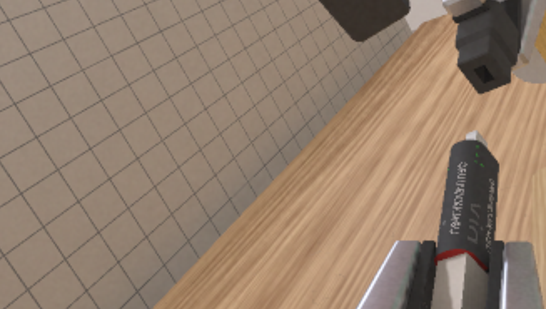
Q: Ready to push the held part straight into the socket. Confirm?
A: Yes. It's lined up and straight, so guide it straight in.
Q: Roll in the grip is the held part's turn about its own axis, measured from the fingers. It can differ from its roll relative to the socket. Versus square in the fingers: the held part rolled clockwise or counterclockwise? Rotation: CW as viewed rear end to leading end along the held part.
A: Counterclockwise
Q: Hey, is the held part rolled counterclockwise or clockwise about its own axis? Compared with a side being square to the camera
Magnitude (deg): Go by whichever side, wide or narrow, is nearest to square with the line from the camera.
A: Hard to tell from this view: probably between 16° counterclockwise and 44° counterclockwise. I'd look again from closer, or from another side.
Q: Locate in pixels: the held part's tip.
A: (477, 138)
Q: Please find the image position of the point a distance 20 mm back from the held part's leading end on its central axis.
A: (469, 210)
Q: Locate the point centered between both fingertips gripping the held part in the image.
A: (464, 264)
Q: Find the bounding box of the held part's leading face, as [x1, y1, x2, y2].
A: [466, 129, 487, 146]
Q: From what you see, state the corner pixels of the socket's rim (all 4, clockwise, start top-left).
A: (472, 69), (484, 64), (494, 79), (483, 83)
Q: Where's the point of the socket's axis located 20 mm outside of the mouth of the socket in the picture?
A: (478, 130)
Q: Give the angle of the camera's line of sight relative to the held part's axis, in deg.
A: 47
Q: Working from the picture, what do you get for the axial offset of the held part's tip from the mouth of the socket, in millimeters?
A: 22.7
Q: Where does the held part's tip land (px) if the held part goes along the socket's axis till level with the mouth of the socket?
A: (483, 74)
